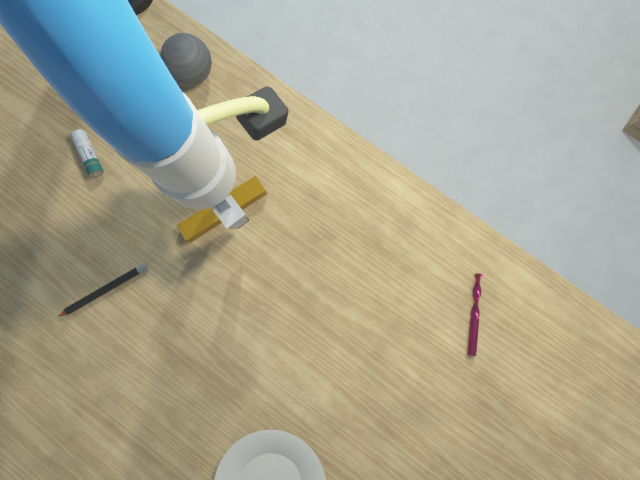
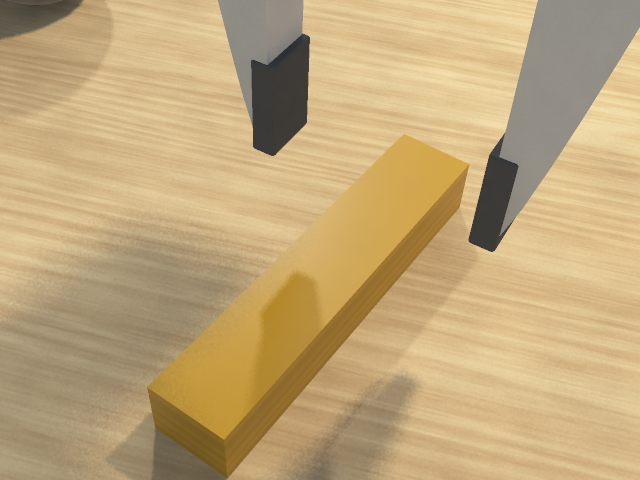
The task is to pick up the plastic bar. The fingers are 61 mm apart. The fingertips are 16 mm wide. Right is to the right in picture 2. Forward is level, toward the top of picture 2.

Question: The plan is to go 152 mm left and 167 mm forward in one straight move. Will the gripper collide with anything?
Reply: Yes.
